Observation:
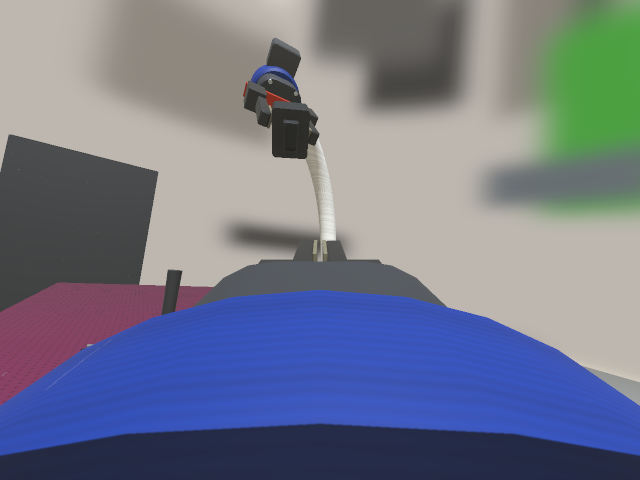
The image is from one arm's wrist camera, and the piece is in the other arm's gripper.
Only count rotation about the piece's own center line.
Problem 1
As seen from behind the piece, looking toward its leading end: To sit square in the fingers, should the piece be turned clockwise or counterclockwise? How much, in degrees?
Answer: 19 degrees counterclockwise
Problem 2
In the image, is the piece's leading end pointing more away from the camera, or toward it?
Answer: Toward
